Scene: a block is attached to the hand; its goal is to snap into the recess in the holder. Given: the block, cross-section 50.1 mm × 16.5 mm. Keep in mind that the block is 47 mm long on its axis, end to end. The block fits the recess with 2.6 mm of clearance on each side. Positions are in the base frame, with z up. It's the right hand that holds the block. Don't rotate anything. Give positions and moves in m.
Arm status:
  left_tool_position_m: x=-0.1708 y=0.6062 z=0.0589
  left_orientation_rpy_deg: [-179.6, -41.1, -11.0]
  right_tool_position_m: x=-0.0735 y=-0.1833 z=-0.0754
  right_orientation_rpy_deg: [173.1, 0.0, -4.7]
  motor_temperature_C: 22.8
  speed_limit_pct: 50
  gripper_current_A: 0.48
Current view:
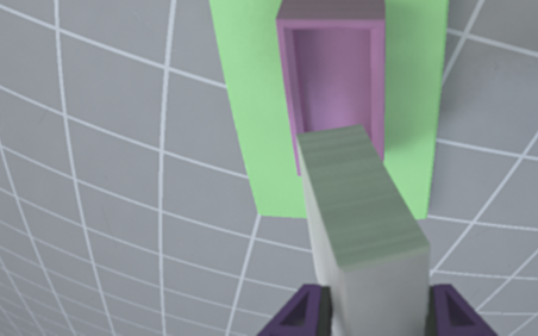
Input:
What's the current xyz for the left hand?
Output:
x=-0.1708 y=0.6062 z=0.0589
